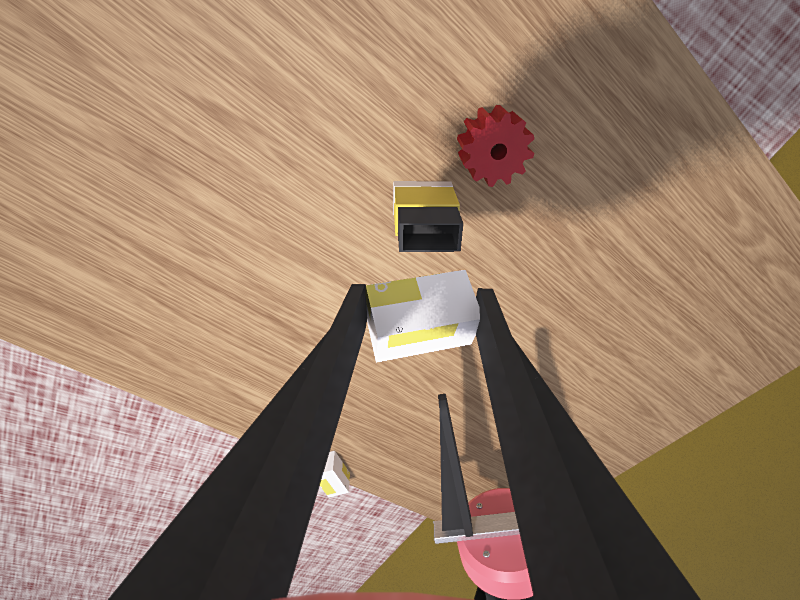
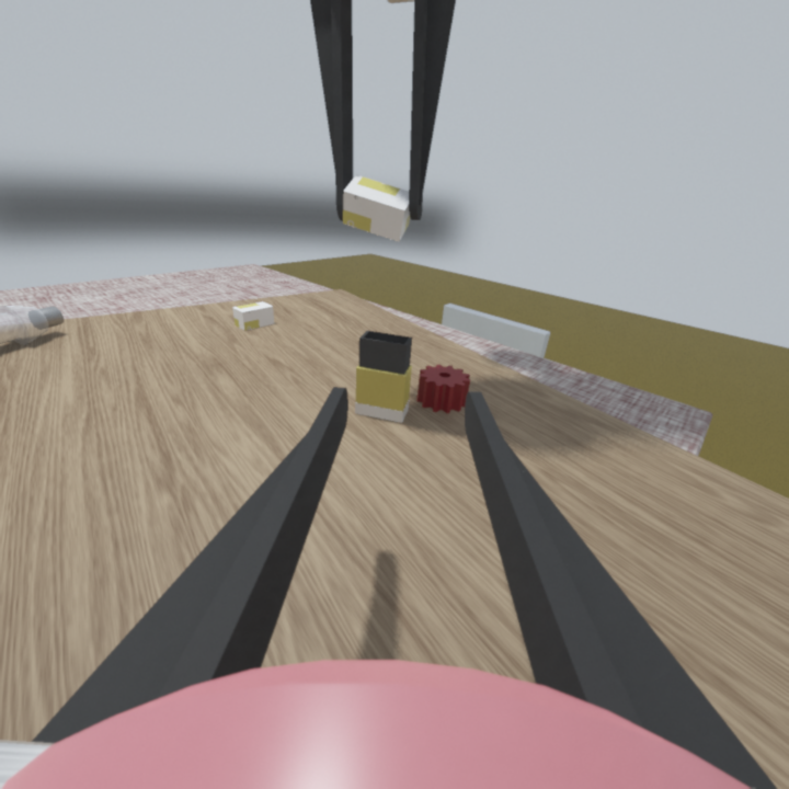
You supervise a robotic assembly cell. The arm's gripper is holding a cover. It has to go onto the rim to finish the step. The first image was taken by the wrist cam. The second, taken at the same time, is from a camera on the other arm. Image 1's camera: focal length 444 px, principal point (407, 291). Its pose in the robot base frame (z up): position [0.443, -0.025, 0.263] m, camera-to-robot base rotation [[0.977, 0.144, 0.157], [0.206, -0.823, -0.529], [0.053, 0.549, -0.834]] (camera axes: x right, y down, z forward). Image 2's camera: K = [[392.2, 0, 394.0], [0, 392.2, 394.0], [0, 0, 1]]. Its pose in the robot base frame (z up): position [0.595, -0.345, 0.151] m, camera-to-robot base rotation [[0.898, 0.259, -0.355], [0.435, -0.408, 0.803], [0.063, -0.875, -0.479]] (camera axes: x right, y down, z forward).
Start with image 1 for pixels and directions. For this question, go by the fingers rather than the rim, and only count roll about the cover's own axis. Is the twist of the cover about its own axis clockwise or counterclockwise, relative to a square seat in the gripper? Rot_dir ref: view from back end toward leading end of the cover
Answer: clockwise

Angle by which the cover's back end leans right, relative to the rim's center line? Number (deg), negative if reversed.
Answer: 7

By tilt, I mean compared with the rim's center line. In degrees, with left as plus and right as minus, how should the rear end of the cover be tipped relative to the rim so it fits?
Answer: +7°
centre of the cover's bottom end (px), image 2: (376, 224)
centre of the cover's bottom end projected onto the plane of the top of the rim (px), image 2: (372, 329)
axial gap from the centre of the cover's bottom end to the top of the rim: 67.9 mm
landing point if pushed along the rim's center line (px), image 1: (405, 216)
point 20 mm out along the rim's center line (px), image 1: (434, 256)

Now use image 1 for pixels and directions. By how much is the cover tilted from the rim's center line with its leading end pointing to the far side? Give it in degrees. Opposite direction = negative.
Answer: -27

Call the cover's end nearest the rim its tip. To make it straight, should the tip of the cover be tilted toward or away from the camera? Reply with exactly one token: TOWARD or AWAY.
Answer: AWAY
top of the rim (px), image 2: (386, 337)
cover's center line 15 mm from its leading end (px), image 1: (424, 327)

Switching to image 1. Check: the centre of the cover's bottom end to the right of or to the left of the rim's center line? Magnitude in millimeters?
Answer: 11.1 mm left
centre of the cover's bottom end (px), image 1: (413, 291)
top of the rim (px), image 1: (430, 237)
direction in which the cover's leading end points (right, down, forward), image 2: [-0.14, 0.55, 0.82]
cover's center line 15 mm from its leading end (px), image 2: (378, 201)
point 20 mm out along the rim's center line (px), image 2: (387, 308)

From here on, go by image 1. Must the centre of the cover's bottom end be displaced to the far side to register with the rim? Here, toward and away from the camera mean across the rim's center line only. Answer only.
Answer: yes

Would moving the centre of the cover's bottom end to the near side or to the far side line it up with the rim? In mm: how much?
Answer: 13.9 mm to the far side

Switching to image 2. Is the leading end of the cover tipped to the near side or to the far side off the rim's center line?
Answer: far side

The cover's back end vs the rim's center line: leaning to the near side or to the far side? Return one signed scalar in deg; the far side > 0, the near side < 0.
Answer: -27

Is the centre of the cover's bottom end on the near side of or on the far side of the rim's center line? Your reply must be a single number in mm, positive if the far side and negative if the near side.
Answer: 14.9

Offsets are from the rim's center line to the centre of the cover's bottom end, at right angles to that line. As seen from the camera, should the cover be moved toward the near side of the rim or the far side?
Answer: near
